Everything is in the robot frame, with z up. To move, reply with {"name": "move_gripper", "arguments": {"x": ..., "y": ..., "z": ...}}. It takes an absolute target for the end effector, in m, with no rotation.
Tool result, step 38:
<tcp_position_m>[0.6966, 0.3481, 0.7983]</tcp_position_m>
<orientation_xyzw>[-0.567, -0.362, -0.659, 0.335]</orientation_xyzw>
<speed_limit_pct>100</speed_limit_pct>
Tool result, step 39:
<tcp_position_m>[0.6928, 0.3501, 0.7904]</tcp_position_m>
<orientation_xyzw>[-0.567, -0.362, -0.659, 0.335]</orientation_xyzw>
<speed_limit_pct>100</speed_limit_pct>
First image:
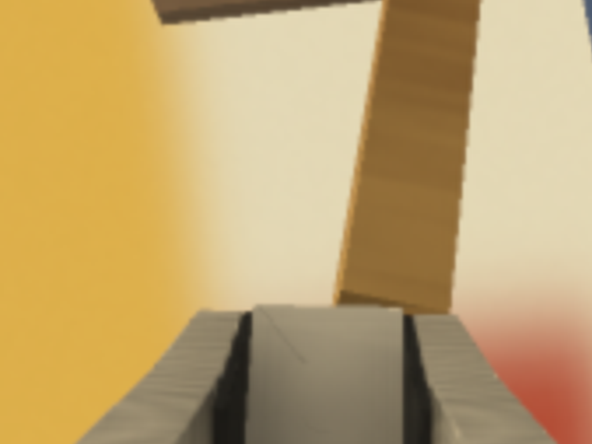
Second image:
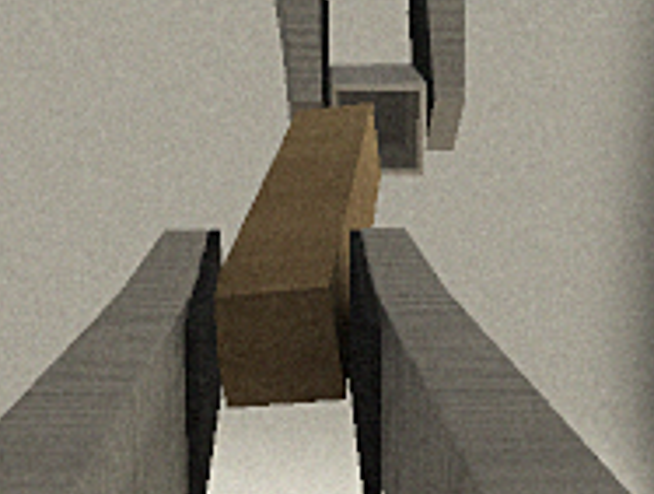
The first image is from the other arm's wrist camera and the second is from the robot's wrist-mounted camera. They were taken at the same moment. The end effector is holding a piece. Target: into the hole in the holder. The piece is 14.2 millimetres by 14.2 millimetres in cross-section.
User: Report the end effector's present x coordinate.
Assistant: 0.6928 m

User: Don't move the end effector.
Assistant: {"name": "move_gripper", "arguments": {"x": 0.6928, "y": 0.3501, "z": 0.7904}}
